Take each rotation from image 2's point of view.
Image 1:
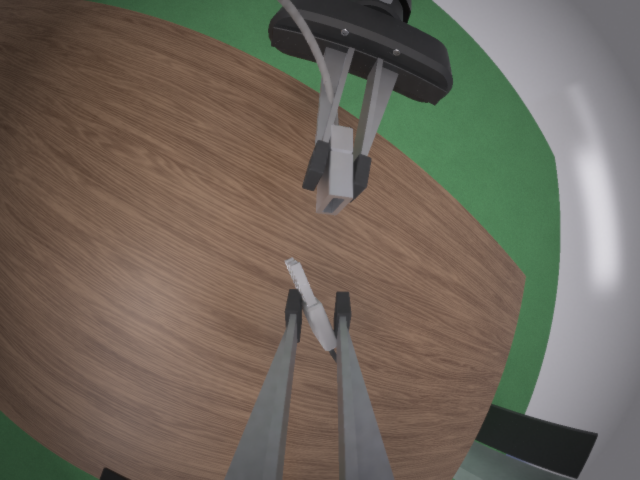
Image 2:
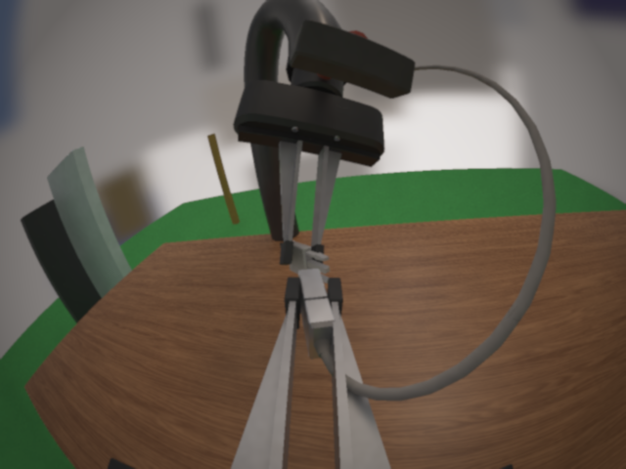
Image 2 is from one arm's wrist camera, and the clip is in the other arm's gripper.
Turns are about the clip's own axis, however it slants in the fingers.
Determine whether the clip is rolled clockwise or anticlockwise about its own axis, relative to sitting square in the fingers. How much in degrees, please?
19° anticlockwise
